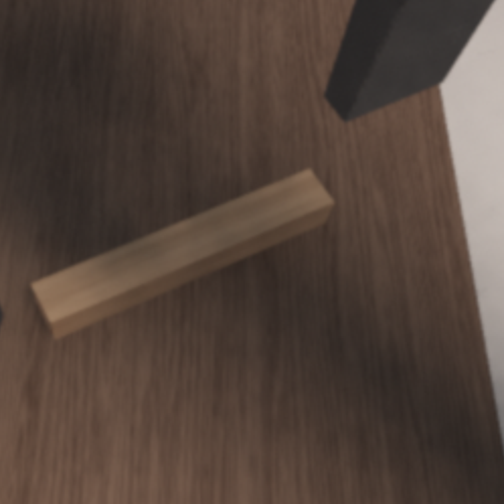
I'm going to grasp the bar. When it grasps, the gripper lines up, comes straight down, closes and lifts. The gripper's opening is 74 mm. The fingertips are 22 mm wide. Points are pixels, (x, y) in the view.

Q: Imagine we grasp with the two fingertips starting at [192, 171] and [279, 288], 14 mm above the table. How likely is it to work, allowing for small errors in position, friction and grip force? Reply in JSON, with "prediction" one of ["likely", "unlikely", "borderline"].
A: {"prediction": "borderline"}
